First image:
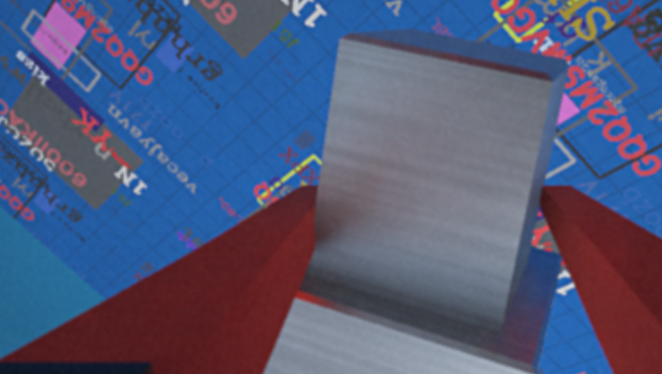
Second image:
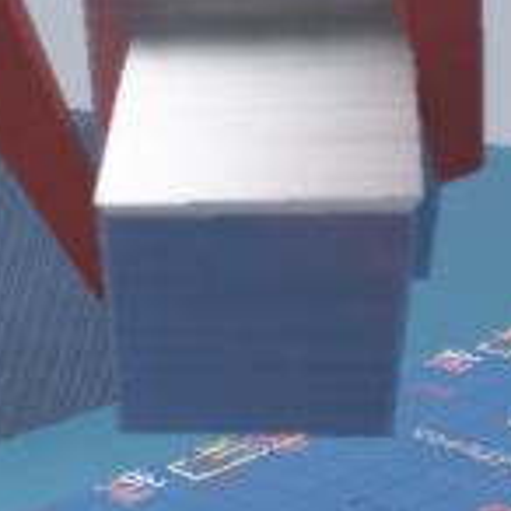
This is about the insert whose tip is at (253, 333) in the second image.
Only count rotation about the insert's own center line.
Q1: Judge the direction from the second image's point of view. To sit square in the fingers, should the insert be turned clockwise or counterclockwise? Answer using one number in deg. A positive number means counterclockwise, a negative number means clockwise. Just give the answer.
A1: 16
